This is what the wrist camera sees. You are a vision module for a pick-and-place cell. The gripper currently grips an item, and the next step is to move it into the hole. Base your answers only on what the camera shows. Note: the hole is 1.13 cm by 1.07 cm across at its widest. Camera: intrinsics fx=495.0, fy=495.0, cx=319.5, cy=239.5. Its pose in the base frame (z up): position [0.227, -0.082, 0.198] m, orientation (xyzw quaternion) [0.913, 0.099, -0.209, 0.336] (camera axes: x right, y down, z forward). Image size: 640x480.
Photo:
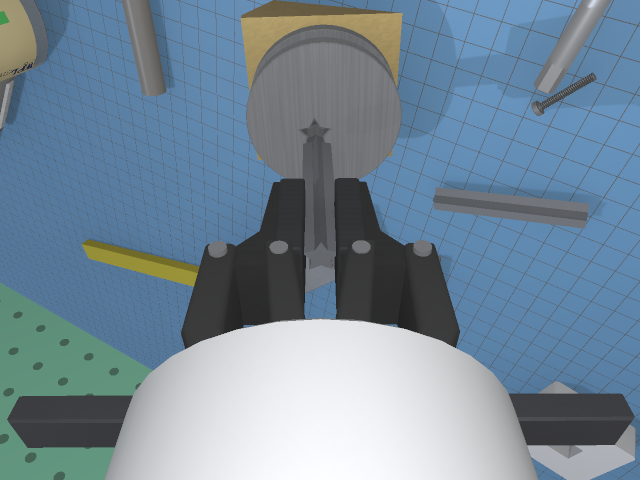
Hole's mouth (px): (315, 134)
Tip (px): (316, 147)
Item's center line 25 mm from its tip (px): (318, 184)
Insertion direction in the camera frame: [0.00, -0.63, 0.78]
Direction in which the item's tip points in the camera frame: [-0.02, -0.64, 0.77]
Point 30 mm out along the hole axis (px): (314, 174)
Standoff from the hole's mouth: 10 mm
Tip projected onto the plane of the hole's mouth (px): (316, 134)
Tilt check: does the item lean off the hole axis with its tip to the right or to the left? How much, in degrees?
1° left
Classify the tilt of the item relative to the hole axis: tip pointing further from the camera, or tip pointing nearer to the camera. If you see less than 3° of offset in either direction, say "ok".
ok
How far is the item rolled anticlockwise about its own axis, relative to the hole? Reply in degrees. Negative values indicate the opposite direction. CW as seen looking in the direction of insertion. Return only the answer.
-1
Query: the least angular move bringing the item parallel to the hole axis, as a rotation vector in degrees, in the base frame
[0, -1, 0]
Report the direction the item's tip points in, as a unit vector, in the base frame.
[-0.47, -0.03, -0.88]
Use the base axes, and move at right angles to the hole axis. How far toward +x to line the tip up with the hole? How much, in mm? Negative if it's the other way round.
-1
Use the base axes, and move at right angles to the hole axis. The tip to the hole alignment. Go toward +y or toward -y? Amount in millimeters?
0 mm
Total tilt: 1°
